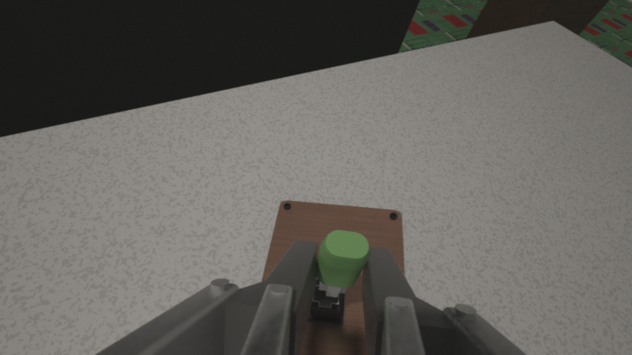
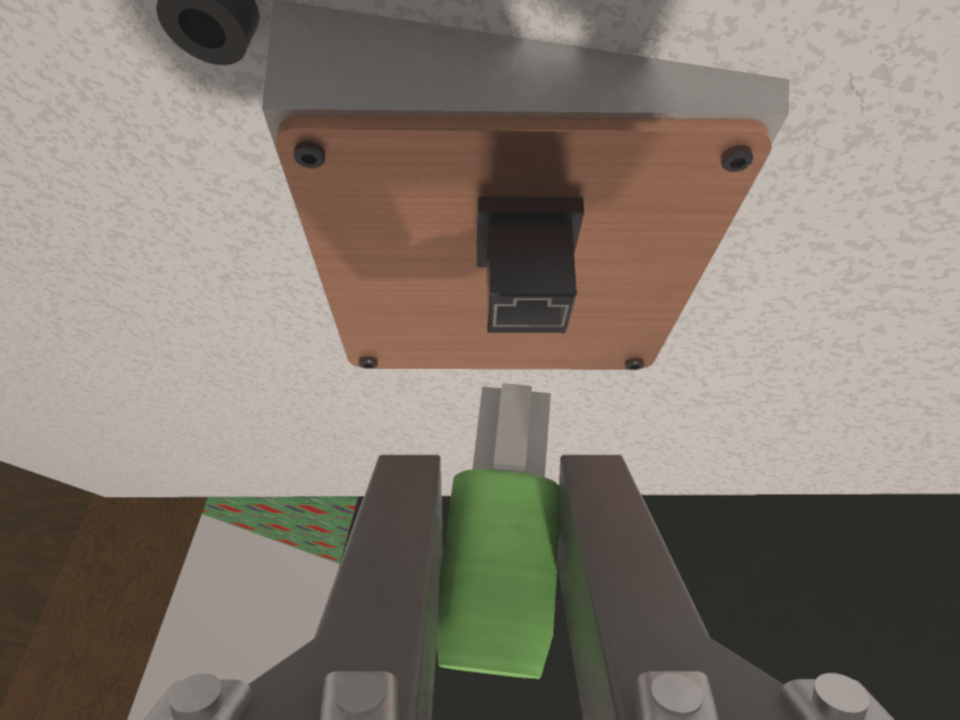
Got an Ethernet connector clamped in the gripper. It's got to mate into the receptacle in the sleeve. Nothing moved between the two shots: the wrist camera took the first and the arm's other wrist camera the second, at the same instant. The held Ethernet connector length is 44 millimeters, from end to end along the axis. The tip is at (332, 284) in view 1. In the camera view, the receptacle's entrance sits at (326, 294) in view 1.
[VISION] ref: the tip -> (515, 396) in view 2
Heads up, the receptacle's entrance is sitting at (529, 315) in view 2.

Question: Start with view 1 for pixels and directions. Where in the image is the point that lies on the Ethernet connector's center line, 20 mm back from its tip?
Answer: (338, 268)
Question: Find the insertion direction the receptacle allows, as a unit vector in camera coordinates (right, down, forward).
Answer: [0.04, 0.62, 0.79]
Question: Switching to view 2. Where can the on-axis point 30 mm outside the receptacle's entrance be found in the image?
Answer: (535, 477)
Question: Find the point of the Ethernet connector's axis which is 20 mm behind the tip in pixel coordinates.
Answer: (504, 511)
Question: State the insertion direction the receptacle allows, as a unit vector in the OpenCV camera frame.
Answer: [0.00, -0.90, 0.43]
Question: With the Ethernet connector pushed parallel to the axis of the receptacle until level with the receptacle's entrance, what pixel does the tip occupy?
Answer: (513, 315)
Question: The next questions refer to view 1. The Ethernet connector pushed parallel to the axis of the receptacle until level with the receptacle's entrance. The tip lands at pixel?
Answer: (332, 295)
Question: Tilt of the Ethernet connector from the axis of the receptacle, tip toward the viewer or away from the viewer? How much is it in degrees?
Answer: 1 degree away
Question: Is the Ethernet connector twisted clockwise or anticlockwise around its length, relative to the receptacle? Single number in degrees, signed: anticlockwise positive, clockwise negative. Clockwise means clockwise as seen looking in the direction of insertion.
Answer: +1
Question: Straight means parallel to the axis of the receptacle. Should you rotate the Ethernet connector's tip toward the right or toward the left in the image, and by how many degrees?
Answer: Toward the right, 6°
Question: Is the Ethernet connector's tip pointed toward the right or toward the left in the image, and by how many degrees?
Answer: Toward the left, 6°
